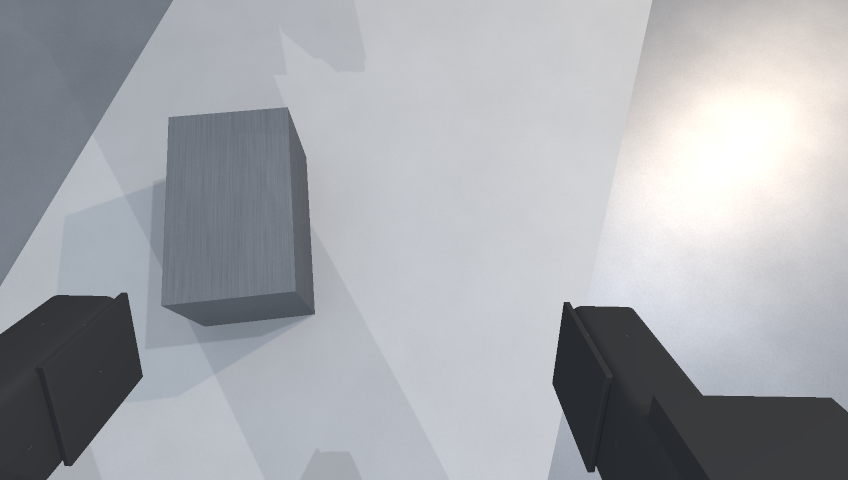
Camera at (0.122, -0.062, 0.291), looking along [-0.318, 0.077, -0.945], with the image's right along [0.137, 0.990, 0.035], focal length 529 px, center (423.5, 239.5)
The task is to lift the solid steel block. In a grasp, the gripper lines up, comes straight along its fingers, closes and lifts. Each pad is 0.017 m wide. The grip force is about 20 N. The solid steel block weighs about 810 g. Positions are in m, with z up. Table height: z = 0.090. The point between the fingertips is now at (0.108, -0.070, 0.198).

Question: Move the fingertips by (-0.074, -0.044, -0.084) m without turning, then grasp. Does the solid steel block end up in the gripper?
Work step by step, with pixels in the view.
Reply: Open fingertips: (130, 182) and (333, 188)
Their height above the table: 0.024 m
Way in: clear.
The fingers overlap it by 0.025 m from their tips.
Width at the pads: 0.043 m
Once gripped, the pads press on it about 5° from head-on.
Weight: about 810 g
Center of mass: (245, 220)
The pads can hold that.
Answer: Yes
